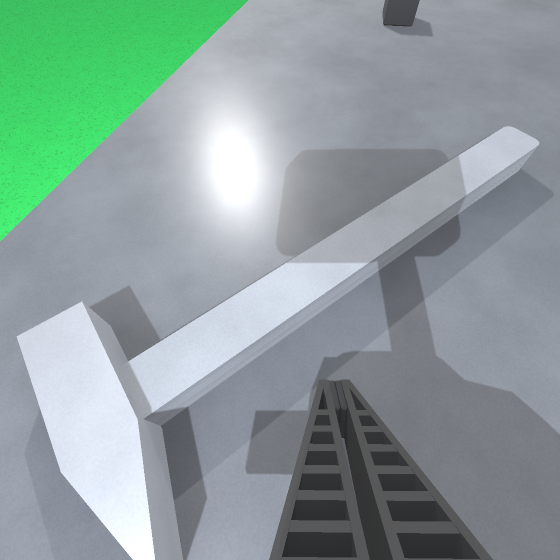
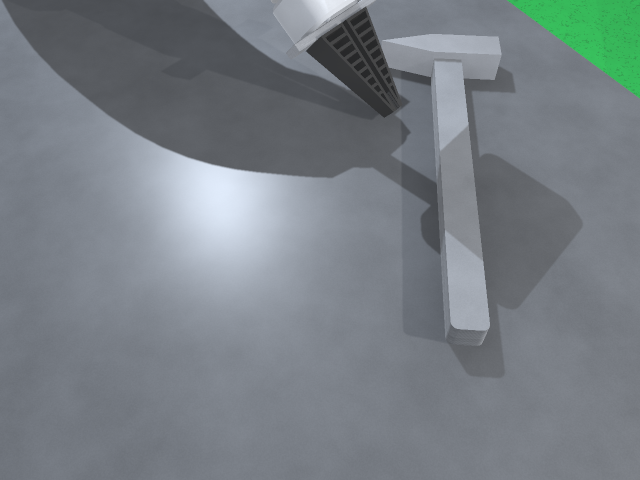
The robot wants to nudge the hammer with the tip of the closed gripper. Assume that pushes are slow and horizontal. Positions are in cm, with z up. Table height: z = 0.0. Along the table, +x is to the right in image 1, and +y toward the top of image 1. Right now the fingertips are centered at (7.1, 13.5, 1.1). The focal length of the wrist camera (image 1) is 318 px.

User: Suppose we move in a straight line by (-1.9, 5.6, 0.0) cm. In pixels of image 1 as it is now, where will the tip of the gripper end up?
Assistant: (279, 265)

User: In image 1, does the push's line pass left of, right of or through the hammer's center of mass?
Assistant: Right of it

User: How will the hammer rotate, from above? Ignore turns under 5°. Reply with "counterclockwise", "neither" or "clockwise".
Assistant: counterclockwise

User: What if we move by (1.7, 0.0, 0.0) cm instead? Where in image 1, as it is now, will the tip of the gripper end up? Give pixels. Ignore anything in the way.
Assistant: (380, 393)
